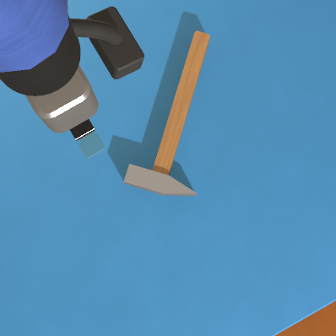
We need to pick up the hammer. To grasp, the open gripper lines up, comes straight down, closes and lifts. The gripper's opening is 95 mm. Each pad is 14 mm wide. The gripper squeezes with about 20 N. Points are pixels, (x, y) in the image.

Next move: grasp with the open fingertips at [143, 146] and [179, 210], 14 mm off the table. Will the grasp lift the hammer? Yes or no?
Yes
